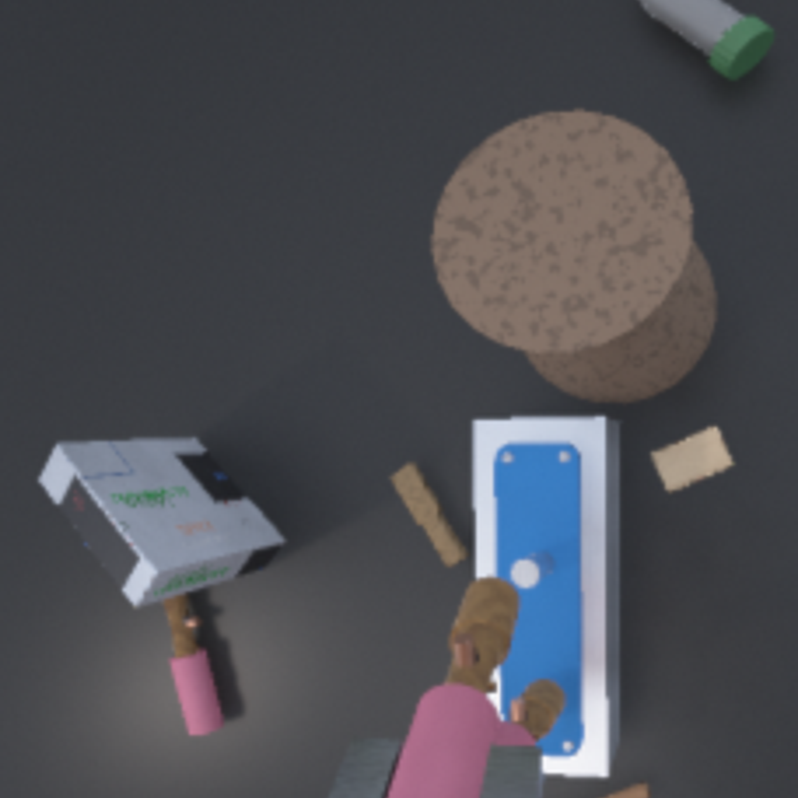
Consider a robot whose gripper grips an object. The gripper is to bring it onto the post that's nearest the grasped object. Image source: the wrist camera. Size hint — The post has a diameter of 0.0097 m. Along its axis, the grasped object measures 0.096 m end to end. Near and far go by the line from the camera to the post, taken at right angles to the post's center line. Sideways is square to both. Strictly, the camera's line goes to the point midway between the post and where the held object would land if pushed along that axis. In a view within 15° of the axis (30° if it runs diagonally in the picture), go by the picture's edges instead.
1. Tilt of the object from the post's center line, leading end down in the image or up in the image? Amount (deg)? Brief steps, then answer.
Leading end at (492, 600)
50 mm back along its center line: (462, 703)
If it were straight, that would be at (432, 639)
The difference has a component of 70.8 px down in the image
At about 4.22 px/mm, that's 70.8 / 4.22 = 16.8 mm
Its back end leans asin(16.8 / 50) = 20° that way, so its leading end points up in the image
So: up, 20 degrees

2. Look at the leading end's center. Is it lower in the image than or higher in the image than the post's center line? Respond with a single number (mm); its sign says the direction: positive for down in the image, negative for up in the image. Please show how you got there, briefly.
Leading end at (492, 600), post at (525, 573)
Gap along the axis ≈ 39.4 mm
Pushed straight on, it lands at (525, 580)
Its miss has a component of 5.5 px down in the image
Scale that way ≈ 2.92 px/mm
Offset = 5.5 / 2.92 = 1.9 mm
So: 1.9

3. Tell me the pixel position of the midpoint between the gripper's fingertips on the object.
(448, 754)

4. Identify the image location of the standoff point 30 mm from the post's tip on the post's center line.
(501, 587)

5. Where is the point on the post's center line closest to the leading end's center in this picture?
(492, 593)
